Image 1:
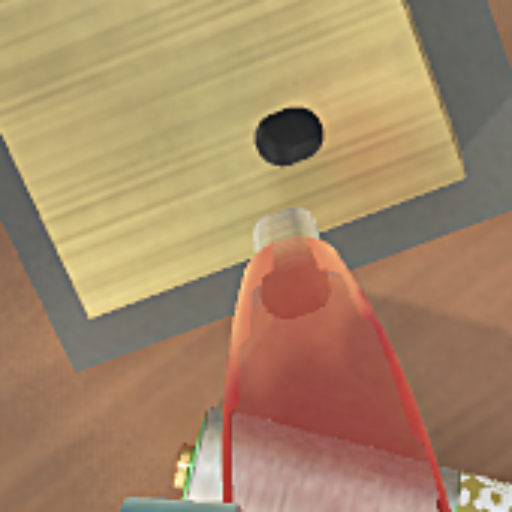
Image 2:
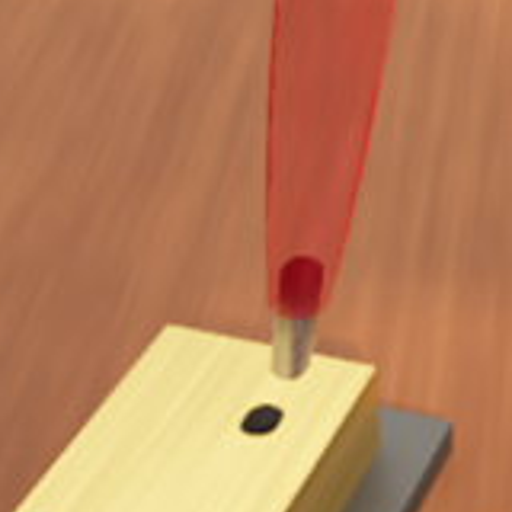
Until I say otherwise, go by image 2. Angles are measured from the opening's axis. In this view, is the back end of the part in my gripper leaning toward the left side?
No
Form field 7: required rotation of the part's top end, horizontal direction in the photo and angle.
Left, 10.3°
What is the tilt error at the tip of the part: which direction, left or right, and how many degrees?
Left, 10.3°
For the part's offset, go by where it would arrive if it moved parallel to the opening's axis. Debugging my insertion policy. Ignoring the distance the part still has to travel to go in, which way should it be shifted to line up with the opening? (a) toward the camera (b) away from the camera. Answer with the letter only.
b
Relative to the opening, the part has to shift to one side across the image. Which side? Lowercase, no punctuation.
left
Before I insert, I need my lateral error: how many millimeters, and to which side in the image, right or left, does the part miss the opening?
3 mm, right
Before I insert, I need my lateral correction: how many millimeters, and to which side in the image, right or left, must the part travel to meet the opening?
3 mm, left
